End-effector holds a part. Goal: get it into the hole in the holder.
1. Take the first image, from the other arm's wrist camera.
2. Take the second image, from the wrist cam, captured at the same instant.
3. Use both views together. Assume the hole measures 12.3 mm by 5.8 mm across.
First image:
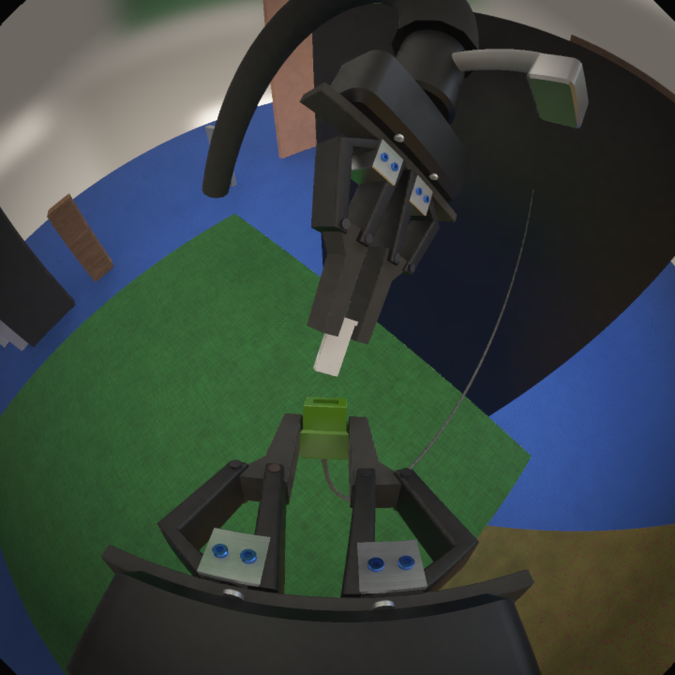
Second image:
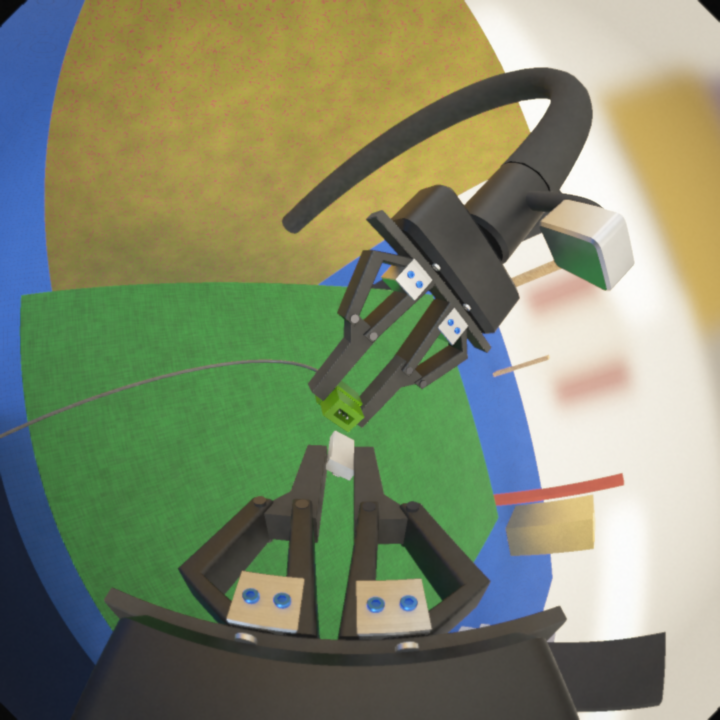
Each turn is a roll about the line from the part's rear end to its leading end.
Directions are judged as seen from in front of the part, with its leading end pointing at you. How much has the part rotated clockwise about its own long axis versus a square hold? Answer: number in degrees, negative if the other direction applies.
-30

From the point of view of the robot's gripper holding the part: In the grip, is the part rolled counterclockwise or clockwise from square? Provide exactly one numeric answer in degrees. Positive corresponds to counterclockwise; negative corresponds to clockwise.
-30

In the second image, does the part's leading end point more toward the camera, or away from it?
away
